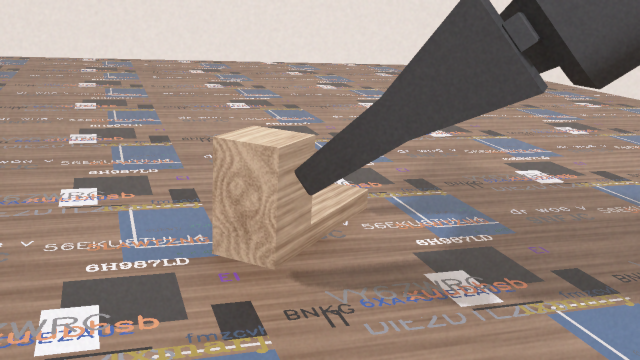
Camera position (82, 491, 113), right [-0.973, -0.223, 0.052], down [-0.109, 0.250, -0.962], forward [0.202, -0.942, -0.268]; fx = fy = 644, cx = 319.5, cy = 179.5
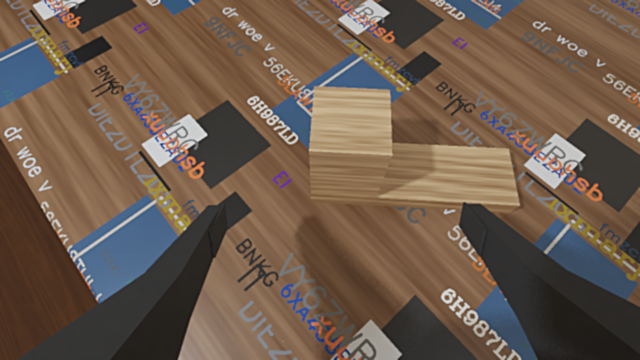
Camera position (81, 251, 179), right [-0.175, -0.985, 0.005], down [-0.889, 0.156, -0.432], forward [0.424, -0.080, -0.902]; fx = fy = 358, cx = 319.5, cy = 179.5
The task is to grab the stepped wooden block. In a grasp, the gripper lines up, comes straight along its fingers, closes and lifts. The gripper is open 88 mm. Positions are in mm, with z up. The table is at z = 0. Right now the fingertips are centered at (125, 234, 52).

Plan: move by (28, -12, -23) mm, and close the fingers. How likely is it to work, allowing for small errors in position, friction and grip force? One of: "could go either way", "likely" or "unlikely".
likely
